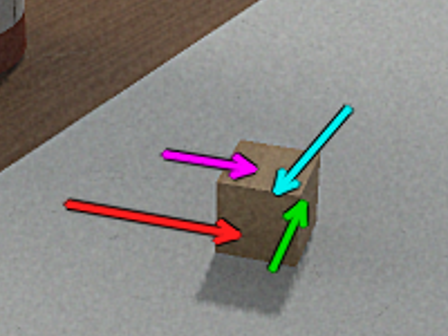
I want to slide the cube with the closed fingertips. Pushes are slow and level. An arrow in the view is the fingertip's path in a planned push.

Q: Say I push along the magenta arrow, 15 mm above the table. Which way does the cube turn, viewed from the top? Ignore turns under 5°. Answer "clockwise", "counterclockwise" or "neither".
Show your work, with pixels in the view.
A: The push goes from (166, 154) to (252, 169).
In the view, it goes mostly right.
The center of mass is at (267, 202). Projected to the push's height, it's at (268, 193).
The push's line passes above the center of mass.
Pushing right, above the center of mass, turns it clockwise.
Answer: clockwise
